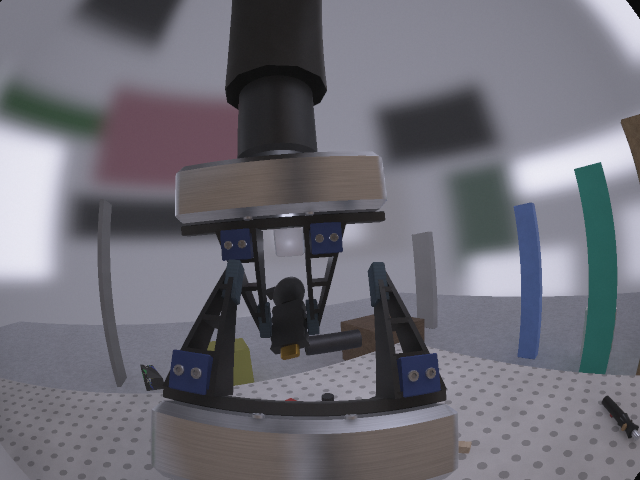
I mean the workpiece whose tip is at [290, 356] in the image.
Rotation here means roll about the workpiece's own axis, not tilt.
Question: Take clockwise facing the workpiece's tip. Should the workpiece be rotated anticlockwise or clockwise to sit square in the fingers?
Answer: Clockwise

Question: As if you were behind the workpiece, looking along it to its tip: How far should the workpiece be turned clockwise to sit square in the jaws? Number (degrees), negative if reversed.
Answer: -18
